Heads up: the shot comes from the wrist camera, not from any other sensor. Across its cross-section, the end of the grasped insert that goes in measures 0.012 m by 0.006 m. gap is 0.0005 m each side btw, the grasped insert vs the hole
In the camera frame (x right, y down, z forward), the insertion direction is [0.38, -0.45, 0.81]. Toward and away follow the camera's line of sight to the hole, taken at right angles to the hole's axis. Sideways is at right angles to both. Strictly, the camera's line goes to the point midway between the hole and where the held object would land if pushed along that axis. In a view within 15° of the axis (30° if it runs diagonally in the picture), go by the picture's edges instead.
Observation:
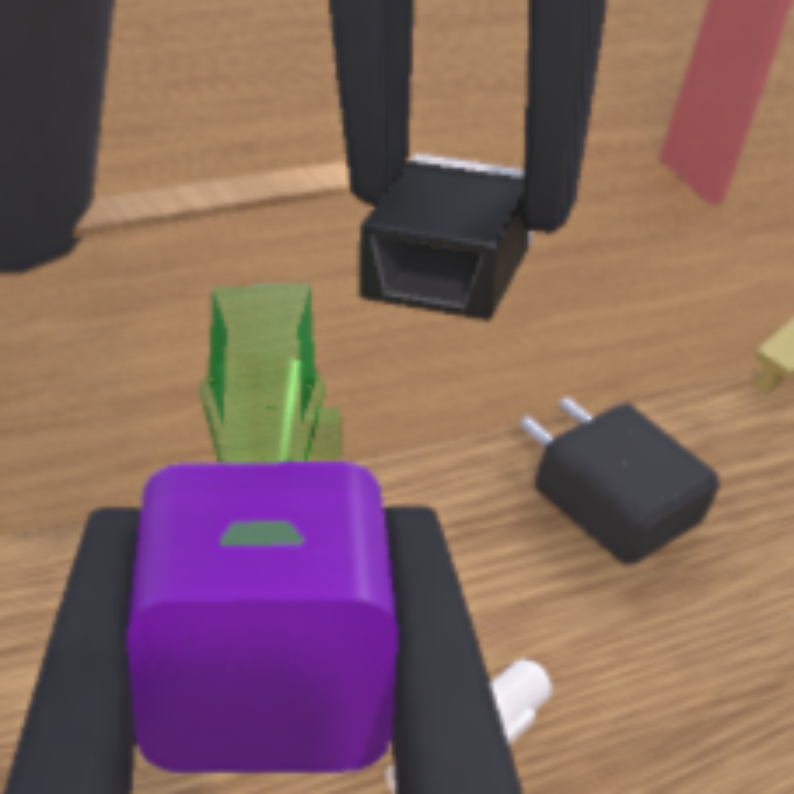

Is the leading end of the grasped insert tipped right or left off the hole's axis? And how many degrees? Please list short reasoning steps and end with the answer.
Leading end at [261, 306]
50 mm back along its center line: [262, 556]
If it were straight, that would be at [76, 532]
The difference has a component of 163.9 px right
At about 10.26 px/mm, that's 163.9 / 10.26 = 16.0 mm
Its tail end leans asin(16.0 / 50) = 19° that way, so its leading end points left
=> left, 19°
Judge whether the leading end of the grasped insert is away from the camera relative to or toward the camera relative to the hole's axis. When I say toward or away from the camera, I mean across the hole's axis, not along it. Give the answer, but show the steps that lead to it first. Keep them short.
Leading end at [261, 306], hole at [425, 273]
Gap along the axis ≈ 3.3 mm
Pushed straight in, it lands at [271, 294]
Its miss has a component of 108.7 px away from the camera
Scale that way ≈ 6.87 px/mm
Offset = 108.7 / 6.87 = 15.8 mm
=> away
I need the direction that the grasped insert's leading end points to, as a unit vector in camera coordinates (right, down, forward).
[0.02, -0.49, 0.87]
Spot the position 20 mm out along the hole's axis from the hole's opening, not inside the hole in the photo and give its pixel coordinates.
[374, 351]
